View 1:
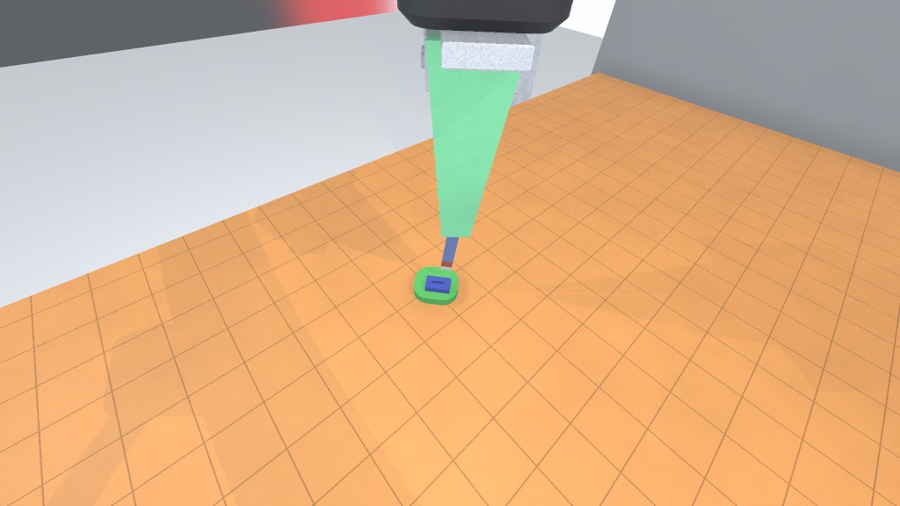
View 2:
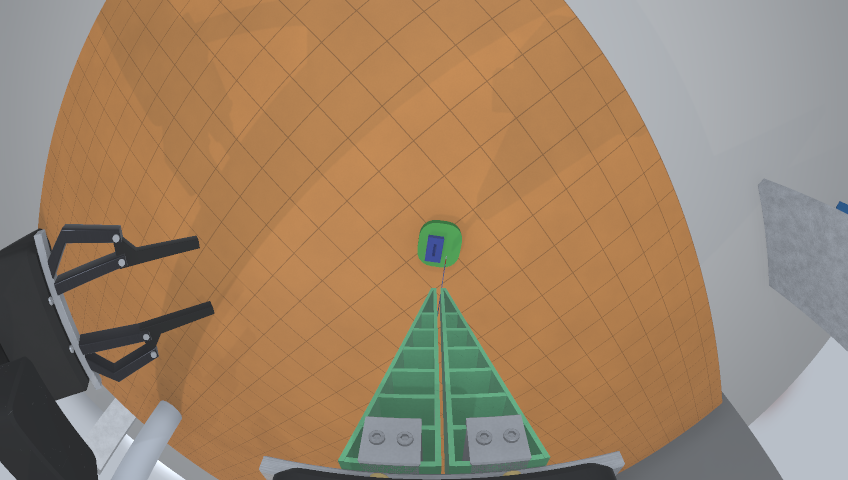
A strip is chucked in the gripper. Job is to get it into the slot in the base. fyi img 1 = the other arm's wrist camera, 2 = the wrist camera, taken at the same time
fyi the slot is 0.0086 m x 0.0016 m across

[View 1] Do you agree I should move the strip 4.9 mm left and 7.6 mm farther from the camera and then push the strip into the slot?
No. That move goes the wrong way. Tilt the strip's tail end 5.4 degrees left and 6.2 degrees farther from the camera, pivoting on its leading end. Shift the strip 4.9 mm left and 7.6 mm closer to the camera. Then guide it straight in.
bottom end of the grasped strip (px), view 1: (445, 269)
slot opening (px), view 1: (438, 282)
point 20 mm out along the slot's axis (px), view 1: (438, 263)
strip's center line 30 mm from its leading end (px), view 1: (451, 244)
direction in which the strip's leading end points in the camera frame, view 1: [-0.13, 0.59, 0.80]
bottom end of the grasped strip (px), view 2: (445, 260)
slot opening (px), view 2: (434, 250)
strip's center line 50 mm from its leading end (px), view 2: (438, 308)
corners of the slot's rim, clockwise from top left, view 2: (434, 244), (436, 244), (434, 256), (432, 256)
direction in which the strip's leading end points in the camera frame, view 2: [0.11, -0.47, 0.88]
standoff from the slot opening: 5.2 mm
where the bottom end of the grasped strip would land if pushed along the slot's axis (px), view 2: (445, 257)
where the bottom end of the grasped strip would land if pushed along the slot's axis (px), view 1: (445, 274)
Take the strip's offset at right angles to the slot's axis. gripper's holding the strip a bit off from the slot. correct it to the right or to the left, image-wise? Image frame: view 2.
to the left
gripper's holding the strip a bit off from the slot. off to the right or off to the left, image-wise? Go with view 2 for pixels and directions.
to the right
